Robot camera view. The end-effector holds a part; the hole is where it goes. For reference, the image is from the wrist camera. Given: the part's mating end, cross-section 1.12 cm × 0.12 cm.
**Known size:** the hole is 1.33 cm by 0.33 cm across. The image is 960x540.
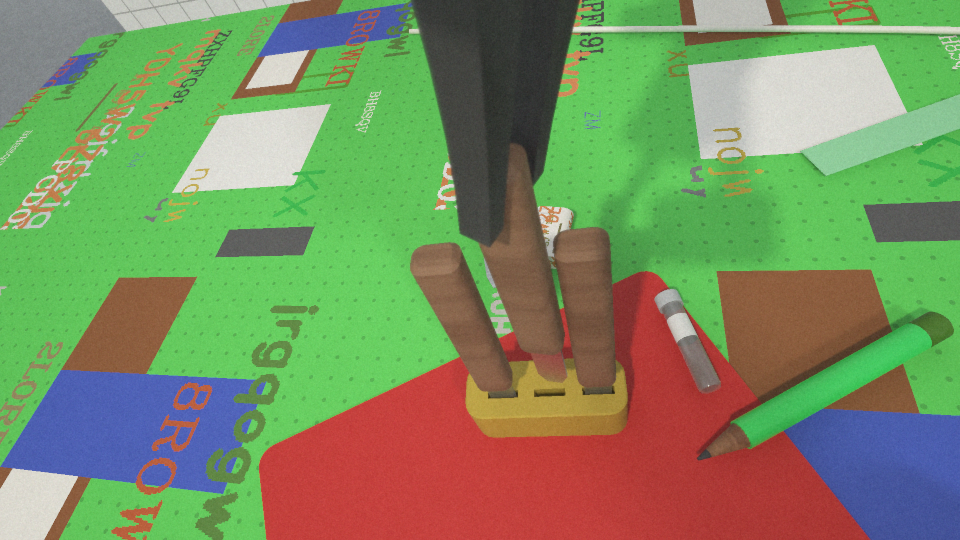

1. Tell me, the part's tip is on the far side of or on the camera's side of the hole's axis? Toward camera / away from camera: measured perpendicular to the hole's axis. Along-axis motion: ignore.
camera's side
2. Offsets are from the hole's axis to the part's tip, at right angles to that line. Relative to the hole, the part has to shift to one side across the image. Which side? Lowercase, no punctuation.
left
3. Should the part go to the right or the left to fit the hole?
It should go to the left.
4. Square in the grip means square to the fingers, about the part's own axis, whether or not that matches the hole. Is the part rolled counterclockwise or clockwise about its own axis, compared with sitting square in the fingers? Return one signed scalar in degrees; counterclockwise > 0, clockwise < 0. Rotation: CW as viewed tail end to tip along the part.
17
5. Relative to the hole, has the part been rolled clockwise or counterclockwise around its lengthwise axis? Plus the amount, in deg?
clockwise, 10 degrees
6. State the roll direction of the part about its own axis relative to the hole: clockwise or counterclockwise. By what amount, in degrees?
clockwise, 10 degrees
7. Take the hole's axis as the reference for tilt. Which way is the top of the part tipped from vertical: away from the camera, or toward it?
toward
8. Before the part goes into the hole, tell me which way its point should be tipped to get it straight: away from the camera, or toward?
Toward
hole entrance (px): (549, 392)
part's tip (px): (555, 381)
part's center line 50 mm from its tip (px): (538, 325)
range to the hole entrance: 23.3 cm
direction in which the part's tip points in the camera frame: [0.23, 0.54, 0.81]
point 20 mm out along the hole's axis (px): (543, 373)
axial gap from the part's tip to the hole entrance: 18.6 mm
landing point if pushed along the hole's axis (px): (559, 398)
